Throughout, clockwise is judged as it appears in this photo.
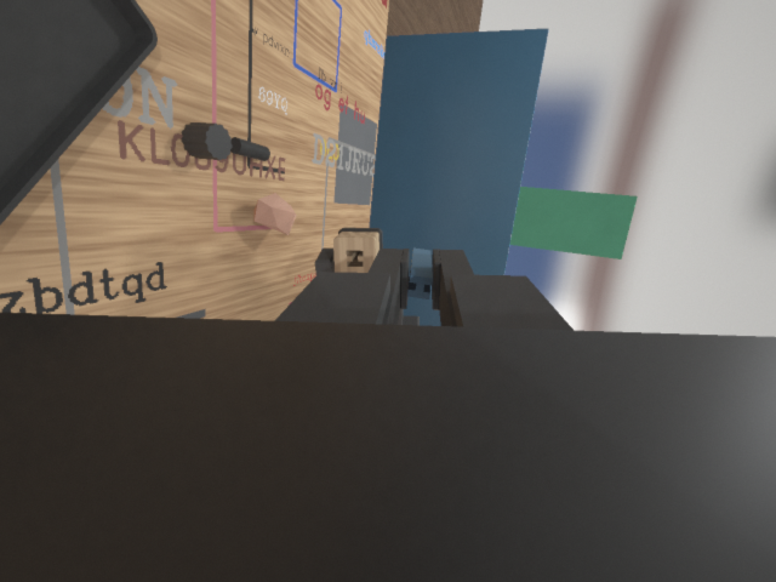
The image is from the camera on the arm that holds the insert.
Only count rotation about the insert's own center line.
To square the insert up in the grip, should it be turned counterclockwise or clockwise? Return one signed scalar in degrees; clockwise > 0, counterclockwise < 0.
-8

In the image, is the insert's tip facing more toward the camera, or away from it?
Away
